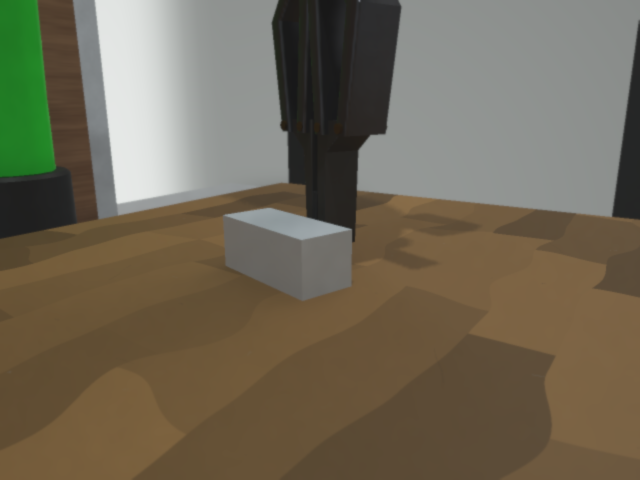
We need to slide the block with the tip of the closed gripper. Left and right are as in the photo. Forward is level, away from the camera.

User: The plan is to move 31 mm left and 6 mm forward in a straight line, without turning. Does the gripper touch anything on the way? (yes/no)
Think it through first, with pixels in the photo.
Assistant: Path of the gripper's tip: (331, 241) to (268, 238)
Height above the table: 9 mm to 9 mm
After 16 mm, a finger hits the block at (290, 213).
Answer: yes
